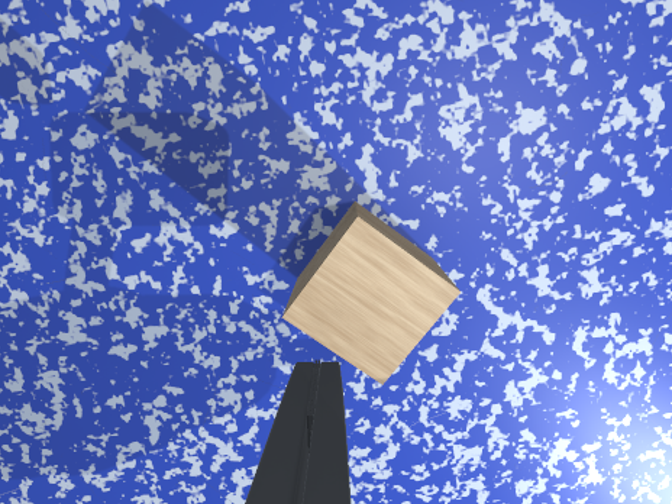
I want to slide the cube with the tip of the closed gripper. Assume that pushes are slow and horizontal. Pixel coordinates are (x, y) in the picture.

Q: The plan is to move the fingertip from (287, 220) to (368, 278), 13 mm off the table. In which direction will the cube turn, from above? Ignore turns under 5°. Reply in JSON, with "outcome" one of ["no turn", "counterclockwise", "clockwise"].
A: {"outcome": "no turn"}
